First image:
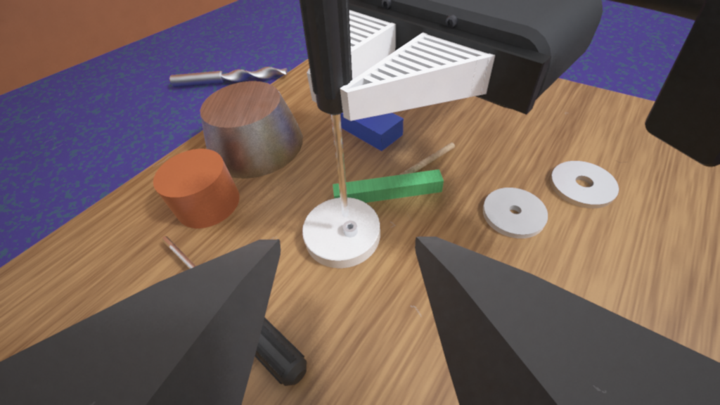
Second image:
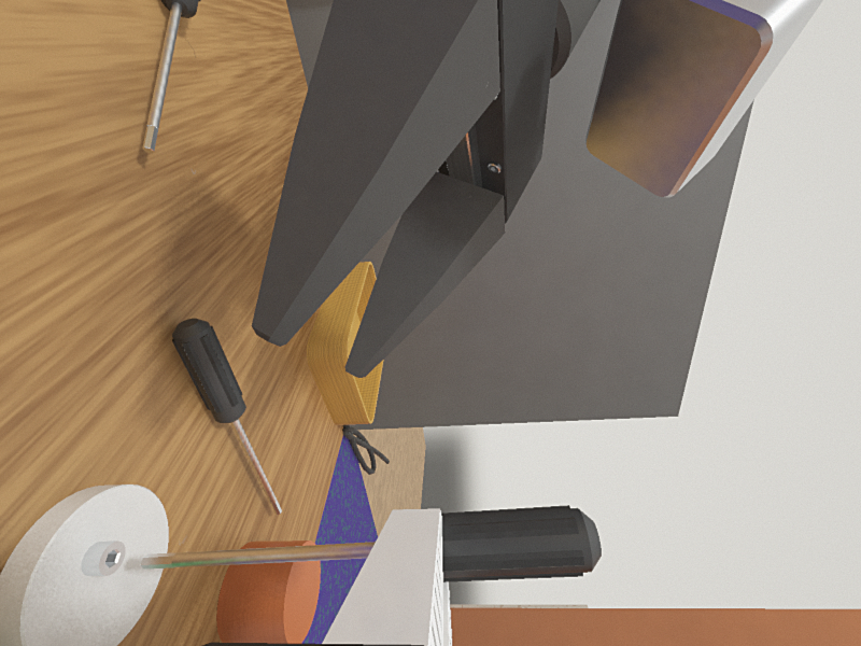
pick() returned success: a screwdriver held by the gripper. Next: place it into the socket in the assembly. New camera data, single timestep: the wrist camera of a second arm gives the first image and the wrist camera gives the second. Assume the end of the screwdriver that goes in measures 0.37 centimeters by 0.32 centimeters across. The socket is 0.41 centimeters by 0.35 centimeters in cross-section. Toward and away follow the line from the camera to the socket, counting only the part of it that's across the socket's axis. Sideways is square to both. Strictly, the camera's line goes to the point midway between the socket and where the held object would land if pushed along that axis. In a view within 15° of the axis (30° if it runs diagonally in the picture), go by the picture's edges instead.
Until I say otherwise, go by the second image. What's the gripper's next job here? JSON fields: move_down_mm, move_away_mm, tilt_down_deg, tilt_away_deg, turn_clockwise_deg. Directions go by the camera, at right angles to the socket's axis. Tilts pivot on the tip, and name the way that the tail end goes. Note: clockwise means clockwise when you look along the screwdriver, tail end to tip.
{"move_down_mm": -0.9, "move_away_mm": -2.0, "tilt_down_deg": 2, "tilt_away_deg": 3, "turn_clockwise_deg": -2}

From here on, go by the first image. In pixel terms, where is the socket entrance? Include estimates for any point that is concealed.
[349, 226]

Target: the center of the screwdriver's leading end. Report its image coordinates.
[345, 215]

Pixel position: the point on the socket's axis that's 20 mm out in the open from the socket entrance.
[346, 204]

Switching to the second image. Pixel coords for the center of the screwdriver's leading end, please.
[145, 561]

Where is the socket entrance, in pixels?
[112, 558]

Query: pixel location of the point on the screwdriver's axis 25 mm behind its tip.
[225, 557]

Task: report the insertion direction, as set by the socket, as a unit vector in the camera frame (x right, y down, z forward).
[-0.99, 0.07, 0.10]

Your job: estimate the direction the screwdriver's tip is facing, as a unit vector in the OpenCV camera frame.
[-0.98, 0.12, 0.12]

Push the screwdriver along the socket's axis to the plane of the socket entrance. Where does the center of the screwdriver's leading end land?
[116, 561]

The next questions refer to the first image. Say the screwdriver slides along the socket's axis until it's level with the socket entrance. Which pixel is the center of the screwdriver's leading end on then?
[347, 224]
